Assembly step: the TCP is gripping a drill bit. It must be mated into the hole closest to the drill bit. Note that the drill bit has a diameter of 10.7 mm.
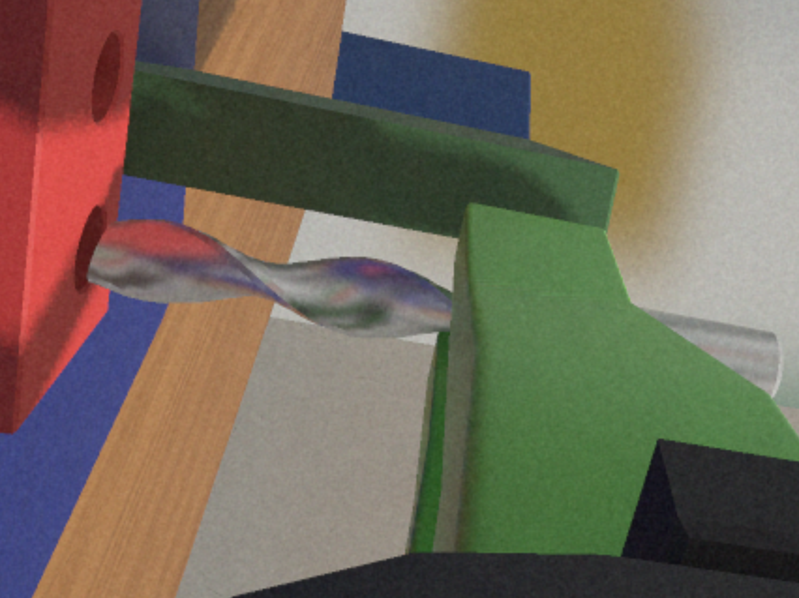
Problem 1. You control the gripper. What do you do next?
It's lined up and straight, so push it straight in.
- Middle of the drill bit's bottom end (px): (101, 250)
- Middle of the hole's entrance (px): (91, 248)
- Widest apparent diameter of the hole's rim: 88 px
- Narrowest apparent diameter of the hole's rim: 23 px
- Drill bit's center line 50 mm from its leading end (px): (486, 319)
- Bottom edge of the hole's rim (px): (81, 291)
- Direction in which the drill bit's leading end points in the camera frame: [-0.97, -0.19, -0.16]
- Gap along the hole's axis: 0.1 cm
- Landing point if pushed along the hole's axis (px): (90, 248)
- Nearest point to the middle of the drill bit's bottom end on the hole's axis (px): (102, 250)
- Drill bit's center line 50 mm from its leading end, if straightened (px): (486, 319)
